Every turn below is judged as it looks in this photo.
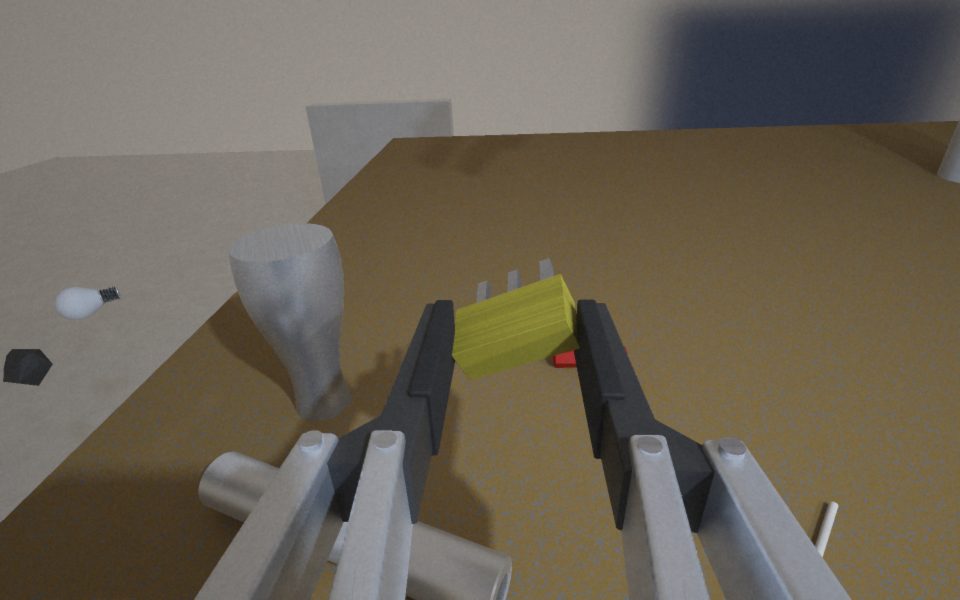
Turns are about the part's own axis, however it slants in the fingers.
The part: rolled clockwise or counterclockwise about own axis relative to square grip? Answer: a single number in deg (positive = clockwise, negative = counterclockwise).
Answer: -23.8
